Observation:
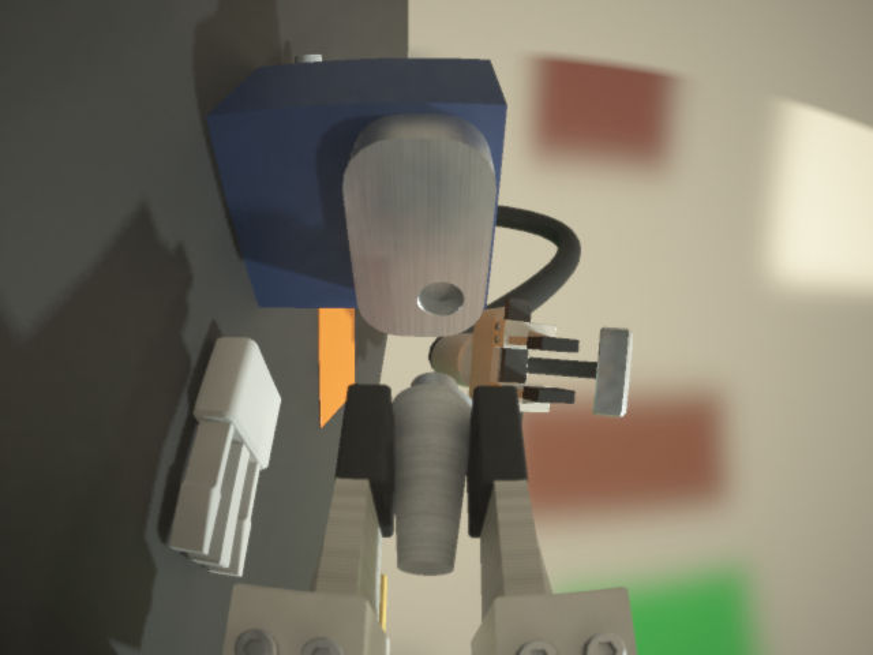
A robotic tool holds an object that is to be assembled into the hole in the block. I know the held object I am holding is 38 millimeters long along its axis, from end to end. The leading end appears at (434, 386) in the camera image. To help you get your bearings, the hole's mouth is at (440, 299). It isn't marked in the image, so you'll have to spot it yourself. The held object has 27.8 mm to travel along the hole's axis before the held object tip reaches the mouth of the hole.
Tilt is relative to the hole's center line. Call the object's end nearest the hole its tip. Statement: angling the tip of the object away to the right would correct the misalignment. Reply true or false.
false

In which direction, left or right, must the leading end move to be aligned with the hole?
right

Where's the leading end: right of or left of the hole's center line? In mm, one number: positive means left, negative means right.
1.5

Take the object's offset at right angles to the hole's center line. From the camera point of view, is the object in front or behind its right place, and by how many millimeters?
In front, 1.9 mm
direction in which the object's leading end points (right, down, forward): [0.04, -0.72, 0.69]
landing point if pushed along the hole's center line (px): (434, 293)
